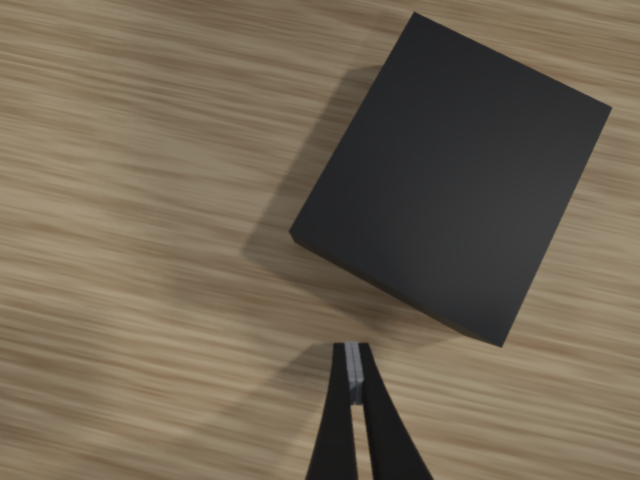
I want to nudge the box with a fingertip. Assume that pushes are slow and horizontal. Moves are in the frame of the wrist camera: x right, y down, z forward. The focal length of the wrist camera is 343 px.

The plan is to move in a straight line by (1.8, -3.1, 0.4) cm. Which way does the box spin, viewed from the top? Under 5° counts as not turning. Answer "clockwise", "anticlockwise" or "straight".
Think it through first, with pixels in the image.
The push goes from (350, 352) to (402, 254).
In the image, it goes mostly up.
The center of mass is at (440, 180). Projected to the push's height, it's at (434, 186).
The push's line passes through the center of mass.
Pushing up, through the center of mass, slides it with almost no turn.
Answer: straight
